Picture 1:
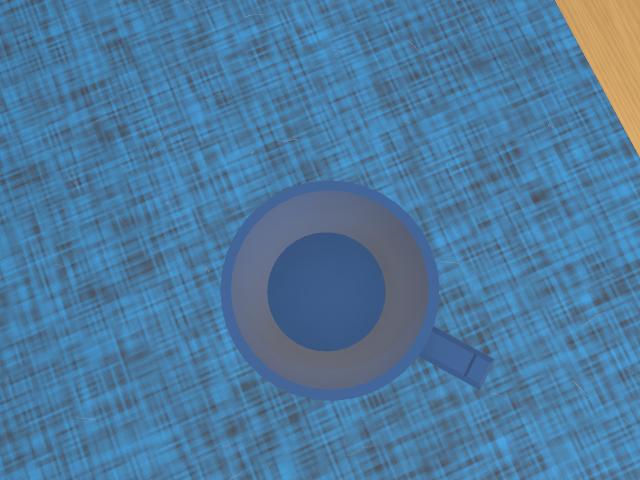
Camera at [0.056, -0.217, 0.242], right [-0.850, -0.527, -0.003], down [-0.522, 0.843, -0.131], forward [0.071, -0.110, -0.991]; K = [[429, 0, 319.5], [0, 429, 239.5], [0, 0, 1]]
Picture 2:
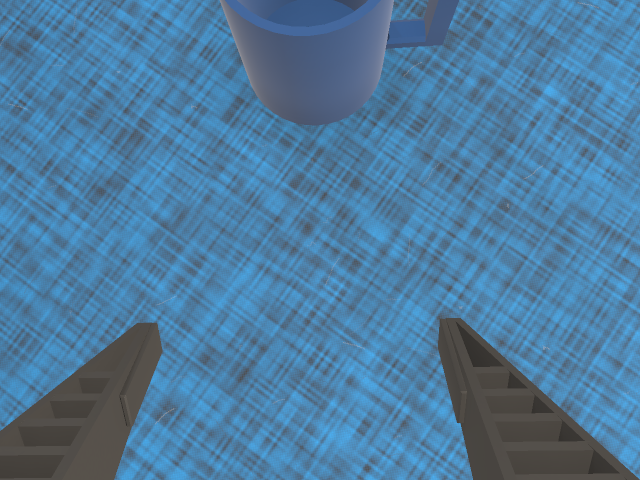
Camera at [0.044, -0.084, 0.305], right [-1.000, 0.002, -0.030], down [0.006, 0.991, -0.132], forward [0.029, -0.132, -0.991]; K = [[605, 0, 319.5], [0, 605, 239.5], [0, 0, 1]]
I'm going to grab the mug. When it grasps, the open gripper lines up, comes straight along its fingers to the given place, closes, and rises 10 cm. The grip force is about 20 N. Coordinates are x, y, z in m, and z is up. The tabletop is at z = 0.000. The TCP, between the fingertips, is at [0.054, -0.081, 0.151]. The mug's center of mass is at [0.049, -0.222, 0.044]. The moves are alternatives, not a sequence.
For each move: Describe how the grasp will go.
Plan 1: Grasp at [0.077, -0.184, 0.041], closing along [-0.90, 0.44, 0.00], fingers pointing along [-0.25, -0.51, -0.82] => The fingers miss it, and close on air.
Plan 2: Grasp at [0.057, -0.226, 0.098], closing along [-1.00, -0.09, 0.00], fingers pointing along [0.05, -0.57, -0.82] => A finger hits the mug on the way in.
